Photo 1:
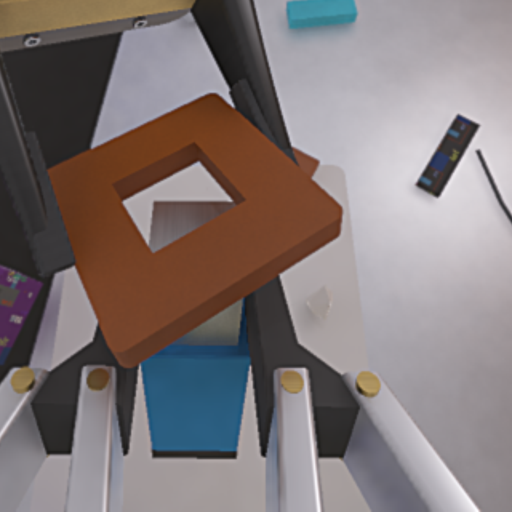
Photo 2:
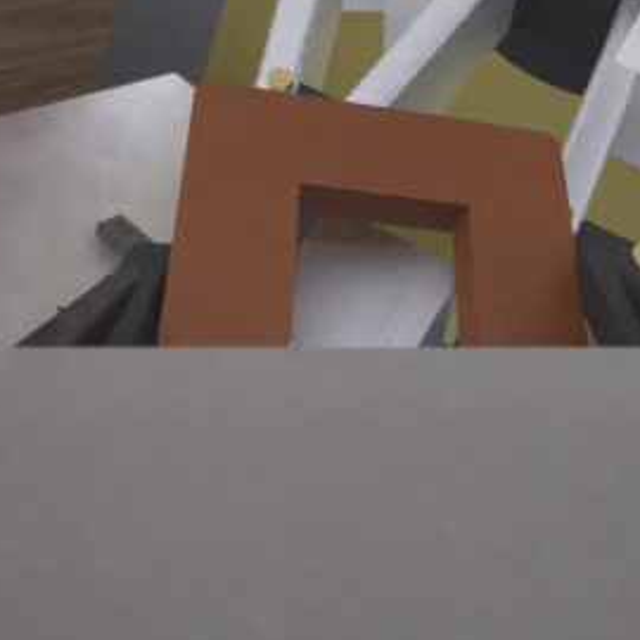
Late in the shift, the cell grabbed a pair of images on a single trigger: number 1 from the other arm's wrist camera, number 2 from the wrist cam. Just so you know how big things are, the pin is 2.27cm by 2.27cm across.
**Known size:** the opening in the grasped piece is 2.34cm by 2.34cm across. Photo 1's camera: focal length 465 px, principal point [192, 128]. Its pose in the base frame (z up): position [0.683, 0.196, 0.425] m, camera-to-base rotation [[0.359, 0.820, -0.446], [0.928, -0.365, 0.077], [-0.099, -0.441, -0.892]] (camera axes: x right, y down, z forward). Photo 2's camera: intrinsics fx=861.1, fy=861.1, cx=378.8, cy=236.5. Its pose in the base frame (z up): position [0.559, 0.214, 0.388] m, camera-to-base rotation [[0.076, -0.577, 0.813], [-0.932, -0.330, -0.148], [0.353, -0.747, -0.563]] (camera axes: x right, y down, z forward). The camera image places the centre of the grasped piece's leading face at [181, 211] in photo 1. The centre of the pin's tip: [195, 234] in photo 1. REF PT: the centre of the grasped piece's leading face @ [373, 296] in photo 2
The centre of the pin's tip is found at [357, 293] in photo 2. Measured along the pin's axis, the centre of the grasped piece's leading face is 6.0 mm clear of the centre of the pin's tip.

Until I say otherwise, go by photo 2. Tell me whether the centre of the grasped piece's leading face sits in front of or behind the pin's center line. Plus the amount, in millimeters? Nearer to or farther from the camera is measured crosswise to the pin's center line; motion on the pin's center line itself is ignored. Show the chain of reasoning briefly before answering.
Photo 2: leading end at [373, 296], pin at [357, 293]
Photo 1: leading end at [181, 211], pin at [195, 234]
Let g be the gap along the axis, d the offset away from photo 2's camera, and s the offset to the right in photo 2
s ≈ 2.3 mm
In photo 2 it looks -0.2 mm out along the axis: 0.47 g + 0.89 d - 0.02 s = -0.2
In photo 1 it looks 5.4 mm out along the axis: 0.64 g - 0.69 d - 0.33 s = 5.4
Solving: g = 6.0 mm, d = -3.3 mm
Answer: in front, 3.3 mm
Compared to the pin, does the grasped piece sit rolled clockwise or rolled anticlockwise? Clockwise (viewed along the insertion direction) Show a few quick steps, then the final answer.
Across its leading end, its midline runs from [169, 274] to [559, 316]
Matched to the pin, that would run from [208, 192] to [545, 404]
So it's rolled about 30° anticlockwise
Answer: anticlockwise
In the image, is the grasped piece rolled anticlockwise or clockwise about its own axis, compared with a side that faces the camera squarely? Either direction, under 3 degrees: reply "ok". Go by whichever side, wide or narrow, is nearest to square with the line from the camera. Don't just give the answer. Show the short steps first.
Across its leading end, its midline runs from [169, 274] to [559, 316]
Square to the camera, that would run from [195, 208] to [552, 385]
So it's rolled about 23° anticlockwise
Answer: anticlockwise
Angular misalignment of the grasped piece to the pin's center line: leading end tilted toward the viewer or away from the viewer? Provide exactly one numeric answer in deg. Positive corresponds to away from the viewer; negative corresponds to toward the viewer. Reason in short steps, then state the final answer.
If it were straight, the grasped piece would be seen about 28° from end-on
It's seen about 30° from end-on
Its rear end leans 30 - 28 = 2° away from the viewer, so its leading end points toward the viewer
Answer: -2
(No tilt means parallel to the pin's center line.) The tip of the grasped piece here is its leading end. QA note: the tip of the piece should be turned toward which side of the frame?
Right
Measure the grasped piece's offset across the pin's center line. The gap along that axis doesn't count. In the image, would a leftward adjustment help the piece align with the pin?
Yes
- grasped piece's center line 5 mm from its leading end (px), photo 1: [177, 198]
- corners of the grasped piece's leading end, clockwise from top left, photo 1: [46, 193], [217, 109], [346, 233], [123, 374]
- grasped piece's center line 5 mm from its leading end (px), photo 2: [382, 279]
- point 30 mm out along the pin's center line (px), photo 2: [366, 170]
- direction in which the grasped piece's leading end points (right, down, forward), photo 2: [-0.23, 0.51, 0.83]
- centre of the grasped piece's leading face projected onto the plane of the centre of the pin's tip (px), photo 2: [371, 316]
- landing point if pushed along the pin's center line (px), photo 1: [181, 227]
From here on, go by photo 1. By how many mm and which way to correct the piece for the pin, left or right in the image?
3.5 mm right
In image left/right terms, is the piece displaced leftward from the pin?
Yes
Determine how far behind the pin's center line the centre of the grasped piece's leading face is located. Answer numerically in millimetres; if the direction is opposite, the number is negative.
2.1
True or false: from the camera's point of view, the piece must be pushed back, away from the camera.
False
